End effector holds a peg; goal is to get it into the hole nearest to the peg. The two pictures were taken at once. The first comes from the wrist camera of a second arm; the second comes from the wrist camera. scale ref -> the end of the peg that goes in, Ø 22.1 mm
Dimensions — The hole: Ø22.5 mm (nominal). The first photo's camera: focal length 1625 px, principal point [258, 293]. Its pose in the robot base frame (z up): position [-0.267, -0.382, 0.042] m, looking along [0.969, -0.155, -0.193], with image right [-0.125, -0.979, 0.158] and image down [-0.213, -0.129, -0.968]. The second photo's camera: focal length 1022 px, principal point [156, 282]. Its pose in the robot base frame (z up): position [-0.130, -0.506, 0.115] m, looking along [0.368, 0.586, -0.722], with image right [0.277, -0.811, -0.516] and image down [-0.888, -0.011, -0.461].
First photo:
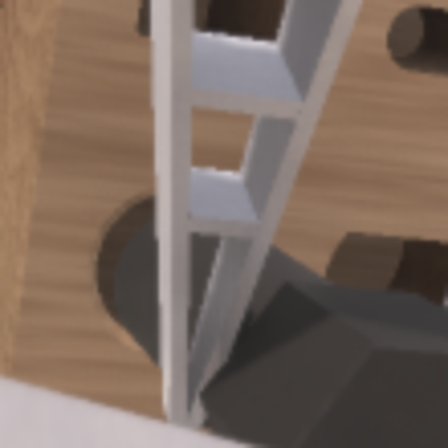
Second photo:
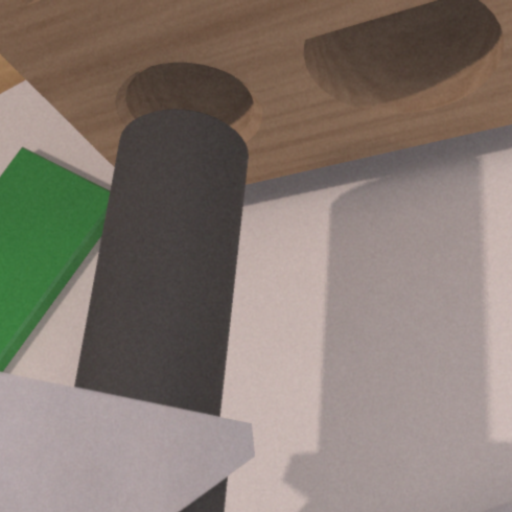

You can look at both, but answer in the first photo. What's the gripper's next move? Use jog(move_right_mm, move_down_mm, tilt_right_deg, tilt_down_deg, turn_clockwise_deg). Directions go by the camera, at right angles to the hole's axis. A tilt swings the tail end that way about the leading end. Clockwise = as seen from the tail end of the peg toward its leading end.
jog(-0.1, 0.0, 0, 0, 0)
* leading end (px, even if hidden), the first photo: [188, 283]
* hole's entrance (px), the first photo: [174, 271]
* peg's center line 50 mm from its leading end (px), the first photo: [304, 381]
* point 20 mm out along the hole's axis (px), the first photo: [212, 304]
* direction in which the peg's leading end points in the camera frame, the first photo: [-0.30, -0.23, 0.93]
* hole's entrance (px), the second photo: [188, 111]
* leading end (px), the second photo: [184, 146]
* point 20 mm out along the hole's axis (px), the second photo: [175, 208]
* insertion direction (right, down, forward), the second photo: [0.12, -0.87, 0.47]
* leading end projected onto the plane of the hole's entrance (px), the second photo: [189, 111]
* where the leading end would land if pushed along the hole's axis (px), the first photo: [174, 271]
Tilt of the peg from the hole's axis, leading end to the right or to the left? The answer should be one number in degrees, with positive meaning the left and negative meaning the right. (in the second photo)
-1
